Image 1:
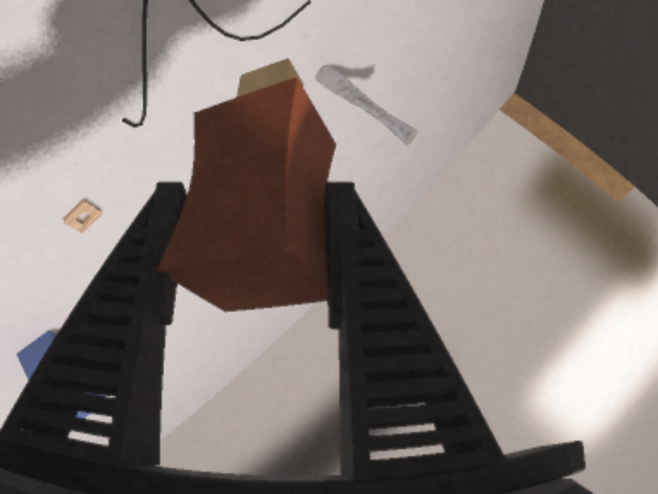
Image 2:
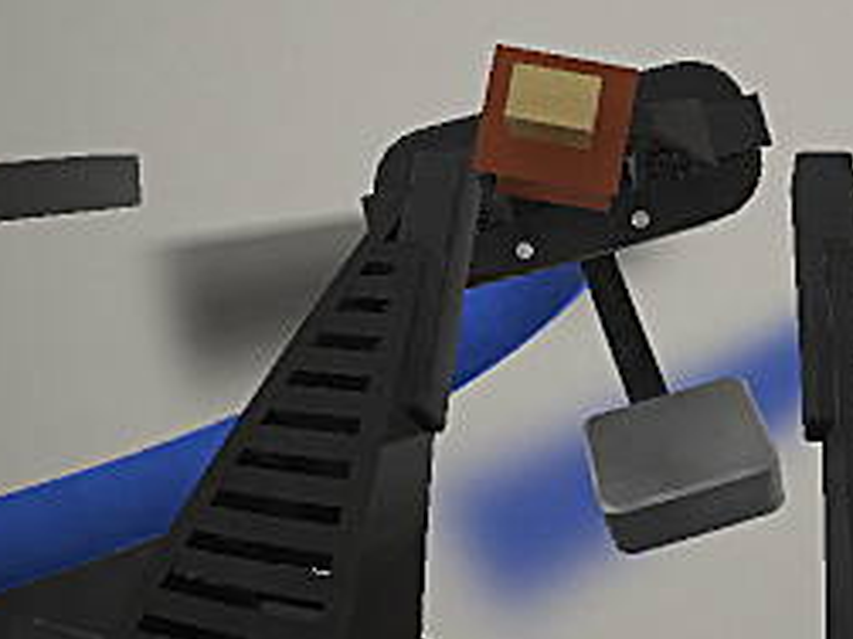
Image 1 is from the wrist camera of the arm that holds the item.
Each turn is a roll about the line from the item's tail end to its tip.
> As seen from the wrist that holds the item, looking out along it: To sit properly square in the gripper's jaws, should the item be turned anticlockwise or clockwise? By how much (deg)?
25° clockwise
